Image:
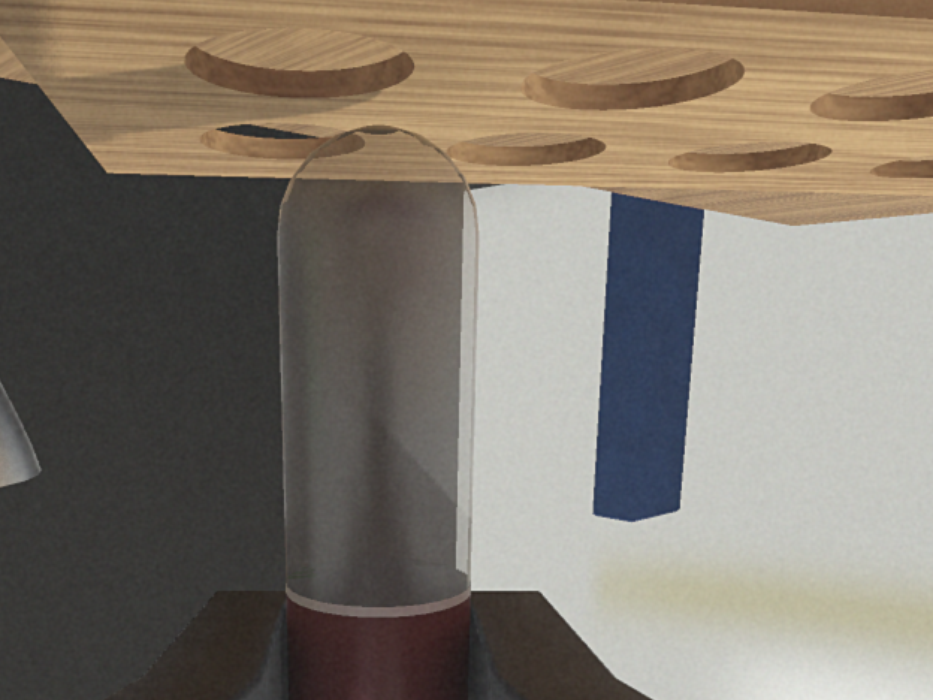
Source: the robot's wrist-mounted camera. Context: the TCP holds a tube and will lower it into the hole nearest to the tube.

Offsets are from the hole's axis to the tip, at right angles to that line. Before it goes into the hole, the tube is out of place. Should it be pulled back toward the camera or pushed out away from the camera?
Pulled back
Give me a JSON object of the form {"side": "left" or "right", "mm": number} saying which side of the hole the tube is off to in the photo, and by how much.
{"side": "right", "mm": 8}
